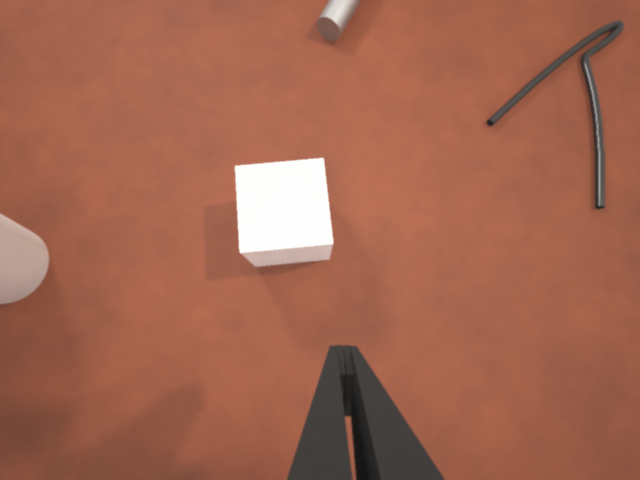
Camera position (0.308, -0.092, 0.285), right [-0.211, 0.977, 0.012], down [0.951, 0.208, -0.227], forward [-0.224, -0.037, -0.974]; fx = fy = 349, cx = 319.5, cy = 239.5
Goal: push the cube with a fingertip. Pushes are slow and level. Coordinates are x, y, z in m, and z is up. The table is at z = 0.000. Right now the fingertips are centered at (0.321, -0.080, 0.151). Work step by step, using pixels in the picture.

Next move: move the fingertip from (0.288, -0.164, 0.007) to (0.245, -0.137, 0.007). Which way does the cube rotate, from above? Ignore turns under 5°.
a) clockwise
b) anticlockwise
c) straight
Center of mass: (286, 217)
Path: (232, 277) to (278, 233)
Looking along the push, its line passes 0.001 m left of the center of mass.
The fingertip meets that side 40° from head-on, so it slides along it, and the force ends up right of the center of mass.
That turns it counterclockwise.
Answer: b
